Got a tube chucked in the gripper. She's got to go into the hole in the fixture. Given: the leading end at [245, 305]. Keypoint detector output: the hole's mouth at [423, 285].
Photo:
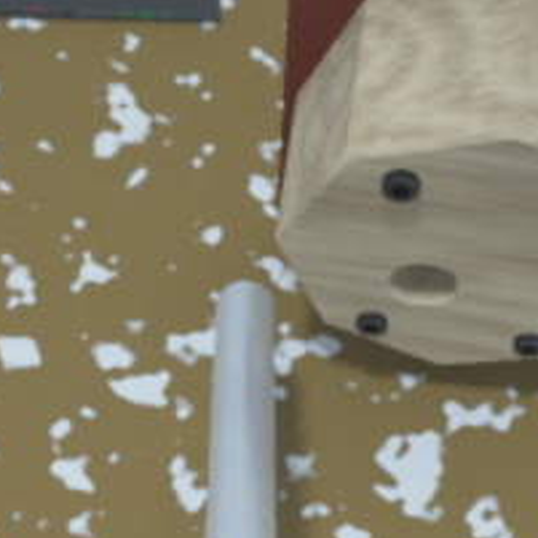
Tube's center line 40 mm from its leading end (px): [241, 495]
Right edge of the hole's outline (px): [456, 290]
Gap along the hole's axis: 7.6 mm
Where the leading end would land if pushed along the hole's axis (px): [252, 262]
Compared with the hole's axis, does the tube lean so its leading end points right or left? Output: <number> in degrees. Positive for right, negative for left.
-7
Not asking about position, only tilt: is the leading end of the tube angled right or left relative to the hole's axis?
Left
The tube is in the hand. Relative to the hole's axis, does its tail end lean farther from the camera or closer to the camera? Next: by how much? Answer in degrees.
Closer, 21 degrees
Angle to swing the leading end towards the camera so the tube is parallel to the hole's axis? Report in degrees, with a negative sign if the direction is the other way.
21
